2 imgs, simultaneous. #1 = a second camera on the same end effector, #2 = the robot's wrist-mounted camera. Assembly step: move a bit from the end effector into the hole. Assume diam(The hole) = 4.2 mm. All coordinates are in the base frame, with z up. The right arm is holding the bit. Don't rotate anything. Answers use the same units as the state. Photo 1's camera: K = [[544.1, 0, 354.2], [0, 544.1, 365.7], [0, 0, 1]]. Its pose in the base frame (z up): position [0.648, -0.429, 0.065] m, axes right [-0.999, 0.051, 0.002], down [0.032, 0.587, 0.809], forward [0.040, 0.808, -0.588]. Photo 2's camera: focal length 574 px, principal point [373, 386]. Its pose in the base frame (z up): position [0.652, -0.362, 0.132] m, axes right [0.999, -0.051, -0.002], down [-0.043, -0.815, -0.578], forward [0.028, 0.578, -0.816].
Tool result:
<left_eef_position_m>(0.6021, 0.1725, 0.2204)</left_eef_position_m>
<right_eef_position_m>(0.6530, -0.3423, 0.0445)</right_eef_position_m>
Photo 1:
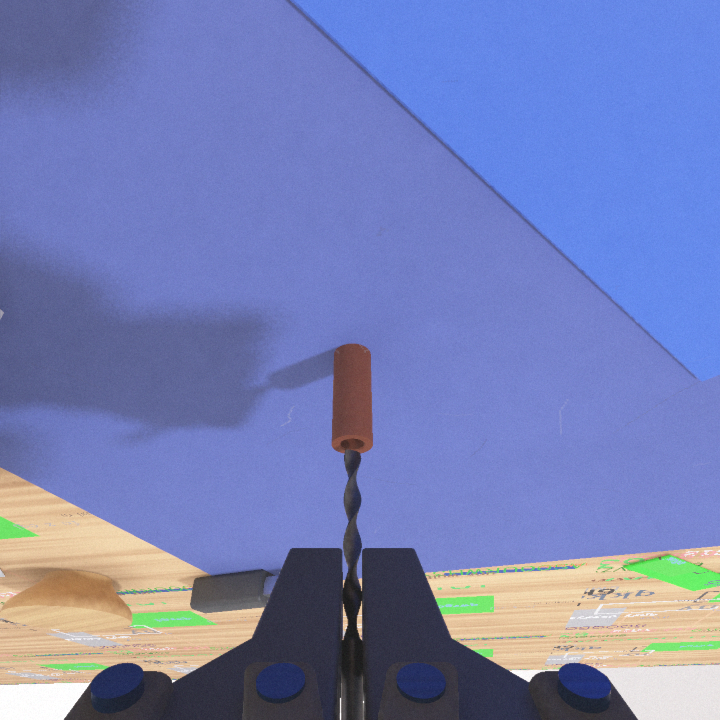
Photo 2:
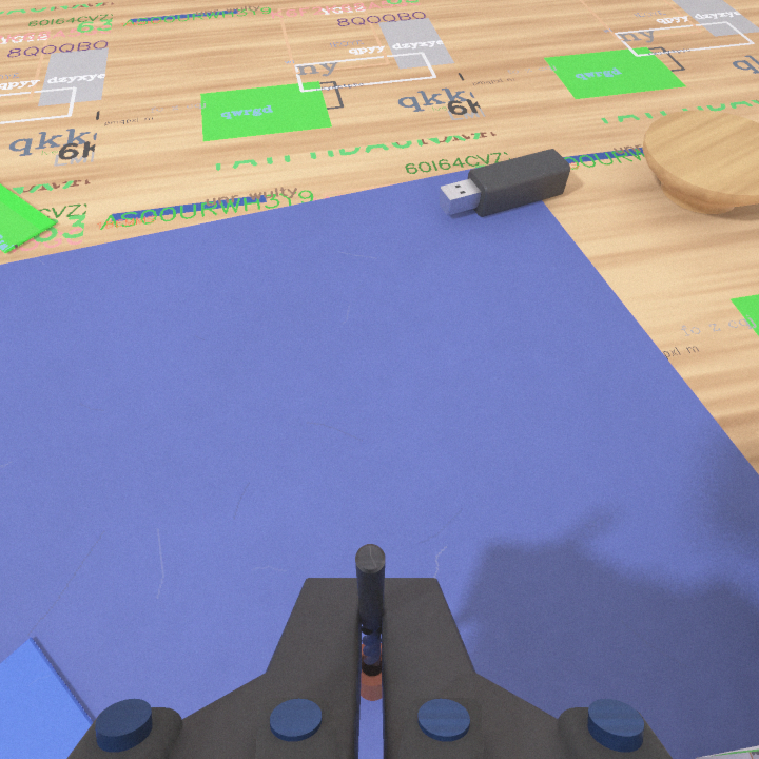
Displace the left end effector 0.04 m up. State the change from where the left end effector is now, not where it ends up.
(0.0000, 0.0000, 0.0400)
